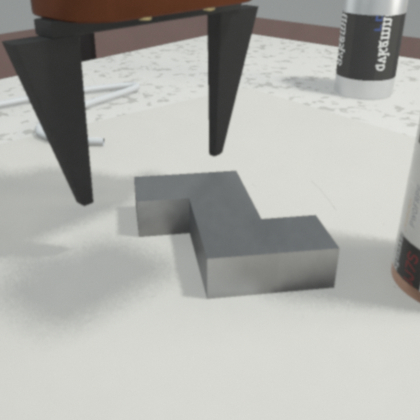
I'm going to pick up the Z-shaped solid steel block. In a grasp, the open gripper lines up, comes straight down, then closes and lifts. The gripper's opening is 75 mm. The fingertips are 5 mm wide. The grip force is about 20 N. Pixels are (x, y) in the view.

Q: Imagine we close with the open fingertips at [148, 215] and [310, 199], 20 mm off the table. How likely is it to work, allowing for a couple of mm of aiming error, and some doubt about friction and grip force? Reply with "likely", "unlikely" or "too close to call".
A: too close to call
